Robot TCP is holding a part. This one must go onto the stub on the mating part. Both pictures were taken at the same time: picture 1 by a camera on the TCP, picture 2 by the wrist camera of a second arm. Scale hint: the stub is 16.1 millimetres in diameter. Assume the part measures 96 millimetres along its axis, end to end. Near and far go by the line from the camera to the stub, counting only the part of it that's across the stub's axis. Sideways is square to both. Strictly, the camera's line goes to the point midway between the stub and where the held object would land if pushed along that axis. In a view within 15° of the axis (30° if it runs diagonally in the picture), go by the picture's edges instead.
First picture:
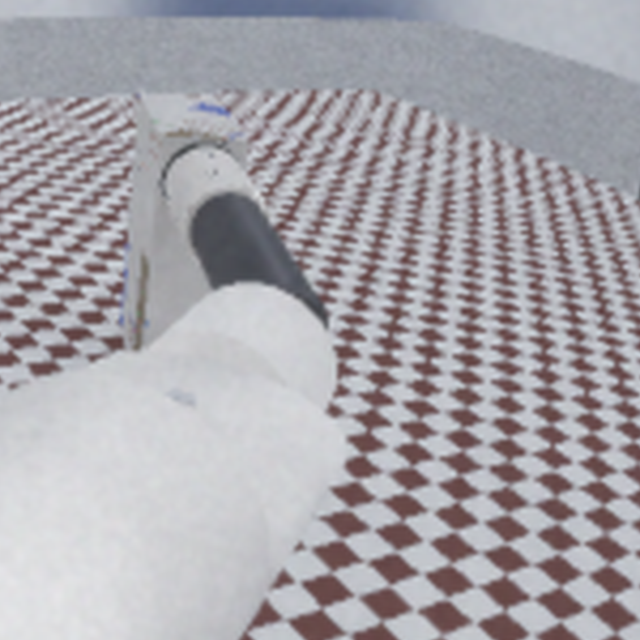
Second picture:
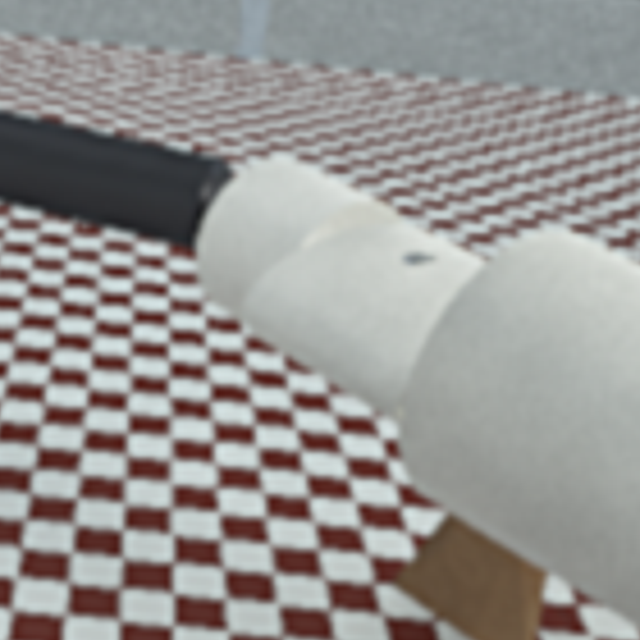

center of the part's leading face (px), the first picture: (257, 362)
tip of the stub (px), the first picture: (283, 332)
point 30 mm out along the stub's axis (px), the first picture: (332, 426)
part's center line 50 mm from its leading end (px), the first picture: (111, 526)
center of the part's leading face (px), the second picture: (258, 236)
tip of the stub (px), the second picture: (219, 206)
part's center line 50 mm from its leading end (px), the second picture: (506, 370)
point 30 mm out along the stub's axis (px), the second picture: (399, 247)
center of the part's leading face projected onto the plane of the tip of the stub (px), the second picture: (205, 223)
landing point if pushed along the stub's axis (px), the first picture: (245, 337)

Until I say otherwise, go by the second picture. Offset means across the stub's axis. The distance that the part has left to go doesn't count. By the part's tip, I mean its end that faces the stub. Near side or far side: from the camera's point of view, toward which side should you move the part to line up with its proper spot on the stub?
Far side

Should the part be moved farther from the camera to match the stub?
Yes

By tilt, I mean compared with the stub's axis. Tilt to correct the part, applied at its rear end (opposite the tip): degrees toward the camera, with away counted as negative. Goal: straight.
-30°

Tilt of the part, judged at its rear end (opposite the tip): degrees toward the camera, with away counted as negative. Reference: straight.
30°

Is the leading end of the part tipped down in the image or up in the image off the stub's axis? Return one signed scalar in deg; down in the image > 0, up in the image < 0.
-11

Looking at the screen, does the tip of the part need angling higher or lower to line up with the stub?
Lower

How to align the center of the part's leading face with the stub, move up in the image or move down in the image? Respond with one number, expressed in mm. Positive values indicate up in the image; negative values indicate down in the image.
3.2
